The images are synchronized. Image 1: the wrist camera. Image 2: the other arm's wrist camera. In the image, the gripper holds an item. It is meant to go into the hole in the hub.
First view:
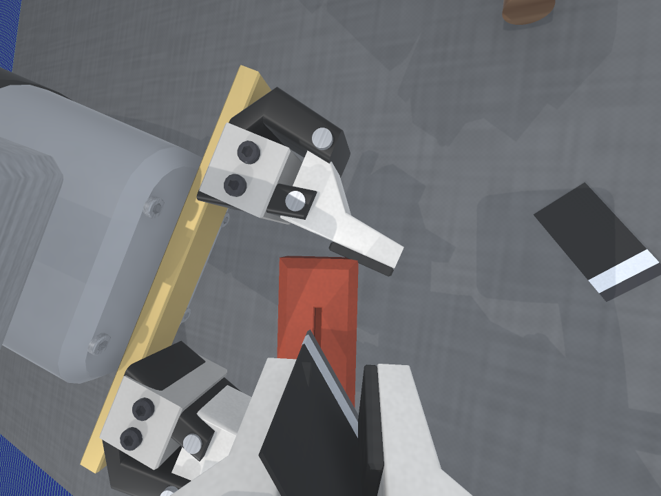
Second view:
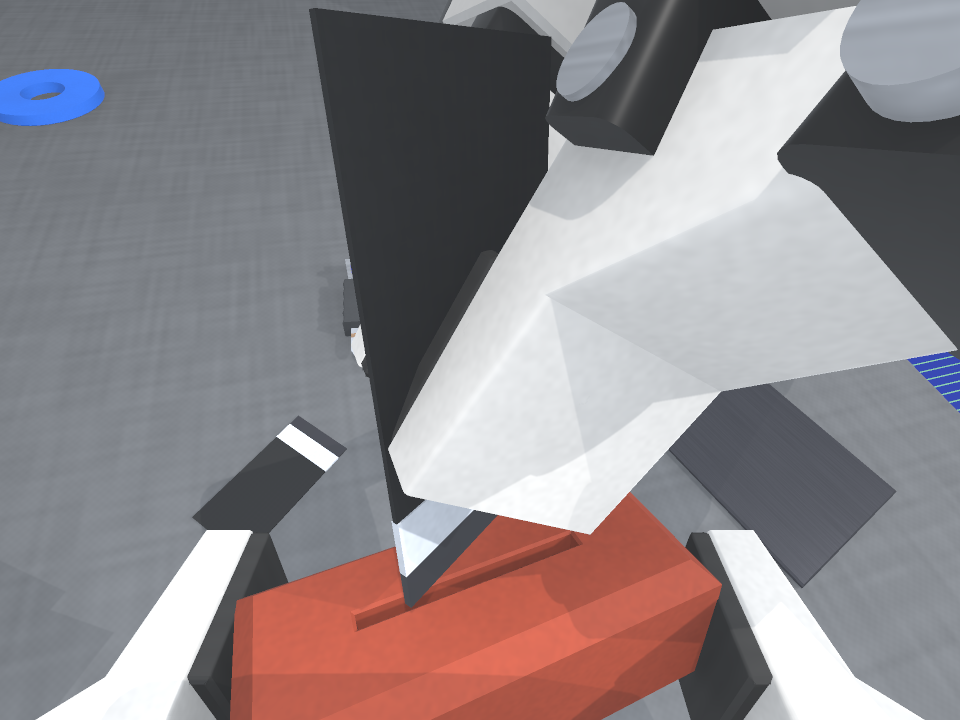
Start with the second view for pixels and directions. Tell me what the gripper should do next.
Twist the item 31° clockwise, as seen from its rear end. Shift the item 1 mm left and 4 mm to the near side. Then guide it straight in.

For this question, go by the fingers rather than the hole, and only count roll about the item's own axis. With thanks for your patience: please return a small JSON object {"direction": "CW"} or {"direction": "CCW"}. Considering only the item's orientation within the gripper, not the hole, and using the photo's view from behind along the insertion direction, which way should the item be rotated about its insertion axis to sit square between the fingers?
{"direction": "CW"}

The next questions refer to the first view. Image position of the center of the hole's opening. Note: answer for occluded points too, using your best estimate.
(316, 359)

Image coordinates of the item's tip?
(333, 374)

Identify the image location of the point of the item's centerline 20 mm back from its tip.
(330, 423)

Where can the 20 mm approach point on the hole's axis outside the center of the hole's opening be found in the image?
(309, 400)

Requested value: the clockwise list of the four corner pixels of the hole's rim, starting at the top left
(314, 307), (321, 307), (319, 410), (312, 410)

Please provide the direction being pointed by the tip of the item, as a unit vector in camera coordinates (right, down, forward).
[0.04, -0.01, 1.00]

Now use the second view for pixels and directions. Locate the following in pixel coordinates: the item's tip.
(482, 526)

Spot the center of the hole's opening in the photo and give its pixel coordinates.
(473, 575)

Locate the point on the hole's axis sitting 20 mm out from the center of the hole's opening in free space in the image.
(459, 401)

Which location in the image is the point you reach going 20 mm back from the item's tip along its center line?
(474, 355)

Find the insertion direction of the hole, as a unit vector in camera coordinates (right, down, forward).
[0.05, 0.88, 0.46]

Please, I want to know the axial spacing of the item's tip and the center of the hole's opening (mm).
2 mm

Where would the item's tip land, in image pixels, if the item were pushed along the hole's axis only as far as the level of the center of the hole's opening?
(483, 538)

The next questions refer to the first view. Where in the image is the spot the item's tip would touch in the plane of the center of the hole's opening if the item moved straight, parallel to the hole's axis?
(333, 371)
